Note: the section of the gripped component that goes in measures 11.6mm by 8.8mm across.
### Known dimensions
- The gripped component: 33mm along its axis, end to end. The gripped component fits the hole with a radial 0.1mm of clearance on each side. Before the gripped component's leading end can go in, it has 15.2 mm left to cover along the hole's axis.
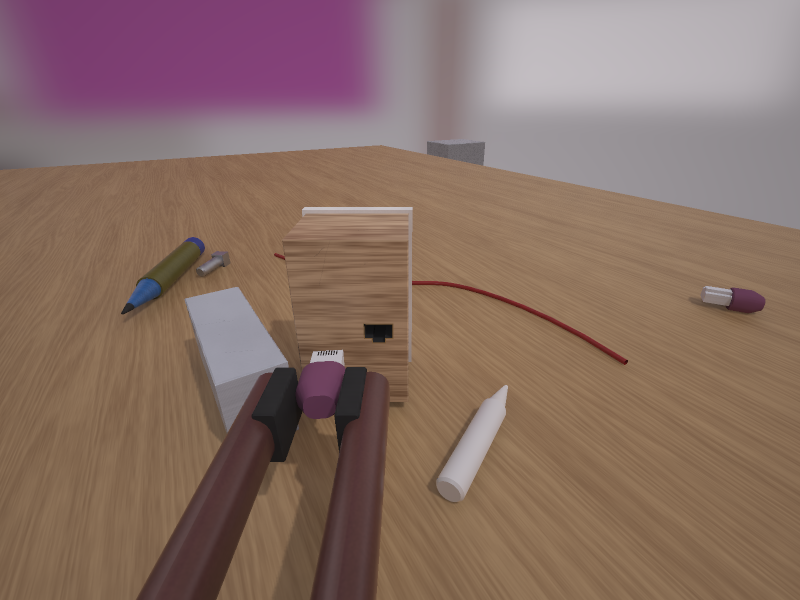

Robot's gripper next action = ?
Tilt the gripped component's tail end 4° left and 8° farther from the camera, pivoting on its tip. Shift the gripped component 17.2 mm right and 7.5 mm closer to the camera. Then guide it straight in.

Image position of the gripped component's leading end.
(328, 357)

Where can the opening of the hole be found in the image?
(378, 331)

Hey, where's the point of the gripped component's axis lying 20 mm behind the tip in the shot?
(323, 385)

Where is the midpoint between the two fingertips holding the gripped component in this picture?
(323, 389)

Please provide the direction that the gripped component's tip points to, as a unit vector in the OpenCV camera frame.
[-0.07, -0.34, 0.94]

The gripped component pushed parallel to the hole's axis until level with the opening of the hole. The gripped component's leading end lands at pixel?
(335, 337)

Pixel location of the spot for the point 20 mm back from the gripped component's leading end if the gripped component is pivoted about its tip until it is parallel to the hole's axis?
(318, 391)
